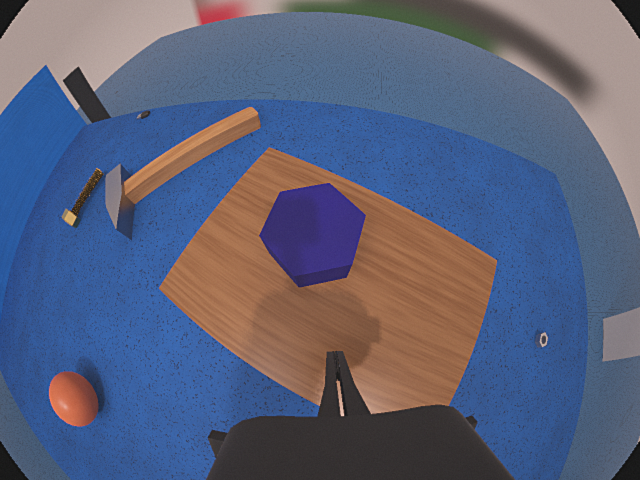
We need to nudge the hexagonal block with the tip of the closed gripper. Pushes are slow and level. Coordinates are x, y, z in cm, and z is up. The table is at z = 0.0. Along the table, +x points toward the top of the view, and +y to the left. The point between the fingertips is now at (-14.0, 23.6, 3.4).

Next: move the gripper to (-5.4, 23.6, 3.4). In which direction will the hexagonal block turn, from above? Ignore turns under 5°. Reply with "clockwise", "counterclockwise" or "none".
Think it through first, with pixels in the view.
The push goes from (334, 354) to (333, 242).
In the view, it goes mostly up.
The center of mass is at (313, 235). Projected to the push's height, it's at (313, 228).
The push's line passes right of the center of mass.
Pushing up, right of the center of mass, turns it counterclockwise.
Answer: counterclockwise
